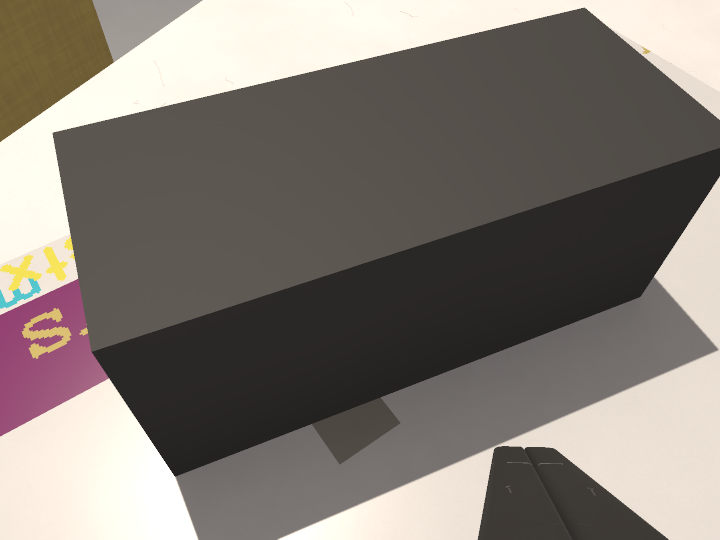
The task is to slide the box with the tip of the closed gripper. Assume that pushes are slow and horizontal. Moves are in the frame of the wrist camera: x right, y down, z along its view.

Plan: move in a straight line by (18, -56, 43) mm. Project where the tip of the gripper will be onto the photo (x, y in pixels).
(543, 220)

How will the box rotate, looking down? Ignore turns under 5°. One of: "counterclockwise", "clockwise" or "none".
counterclockwise

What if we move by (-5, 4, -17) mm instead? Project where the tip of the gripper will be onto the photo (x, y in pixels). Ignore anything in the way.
(517, 501)

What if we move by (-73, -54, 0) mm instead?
(195, 211)

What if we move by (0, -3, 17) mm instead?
(504, 423)

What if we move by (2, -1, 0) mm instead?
(531, 449)

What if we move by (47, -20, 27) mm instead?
(672, 350)

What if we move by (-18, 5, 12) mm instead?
(436, 460)
